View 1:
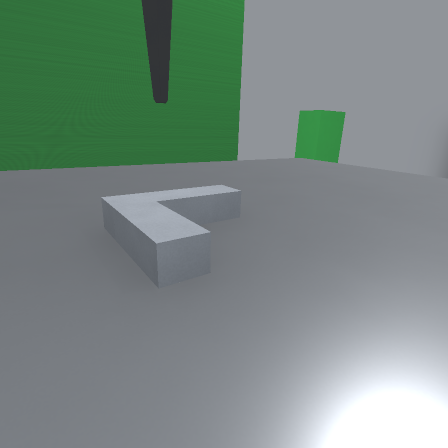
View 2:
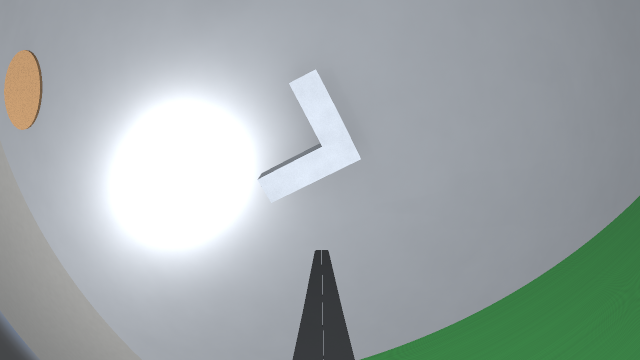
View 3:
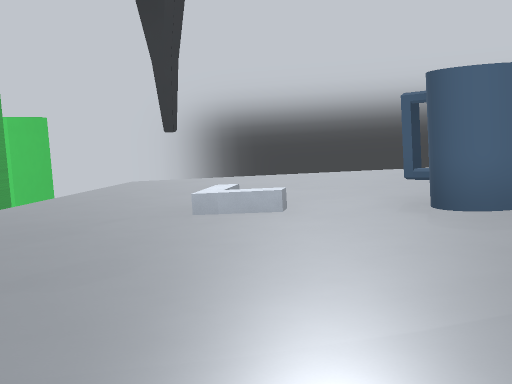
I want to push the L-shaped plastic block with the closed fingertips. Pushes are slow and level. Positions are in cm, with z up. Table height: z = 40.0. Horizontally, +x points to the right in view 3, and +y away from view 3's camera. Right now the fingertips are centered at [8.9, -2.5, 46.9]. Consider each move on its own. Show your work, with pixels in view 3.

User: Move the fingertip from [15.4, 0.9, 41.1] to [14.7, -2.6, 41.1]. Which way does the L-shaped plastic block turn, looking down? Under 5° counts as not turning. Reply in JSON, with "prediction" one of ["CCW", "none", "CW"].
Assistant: Center of mass: [230, 199]
Path: [247, 188] to [239, 192]
Looking along the push, its line passes 0.1 cm left of the center of mass.
That leaves almost no lever to turn it.
Answer: {"prediction": "none"}

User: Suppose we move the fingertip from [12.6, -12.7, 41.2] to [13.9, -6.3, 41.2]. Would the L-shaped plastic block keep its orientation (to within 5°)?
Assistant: Center of mass: [230, 199]
Path: [207, 206] to [228, 196]
The line of the push goes through the center of mass.
That leaves almost no lever to turn it.
Answer: Yes

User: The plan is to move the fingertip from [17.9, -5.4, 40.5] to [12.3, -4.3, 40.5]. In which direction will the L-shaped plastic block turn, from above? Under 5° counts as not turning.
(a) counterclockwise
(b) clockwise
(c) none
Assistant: Center of mass: [230, 199]
Path: [276, 200] to [212, 202]
Looking along the push, its line passes 1.1 cm right of the center of mass.
Pushing on the right turns it counterclockwise.
Answer: a

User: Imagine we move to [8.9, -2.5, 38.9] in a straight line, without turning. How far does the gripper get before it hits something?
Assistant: Path of the gripper's tip: [170, 132] to [177, 220]
Height above the table: 6.9 cm to -1.1 cm
After 7.0 cm, a finger hits the table at [176, 209].
Answer: About 7.0 cm

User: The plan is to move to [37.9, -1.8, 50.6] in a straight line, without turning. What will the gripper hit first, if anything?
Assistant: Path of the gripper's tip: [170, 132] to [489, 71]
Height above the table: 6.9 cm to 10.6 cm
Nothing is in the way.
Answer: Nothing

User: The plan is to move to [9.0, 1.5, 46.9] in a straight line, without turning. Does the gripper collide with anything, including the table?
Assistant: Path of the gripper's tip: [170, 132] to [177, 132]
Height above the table: 6.9 cm to 6.9 cm
Nothing is in the way.
Answer: No
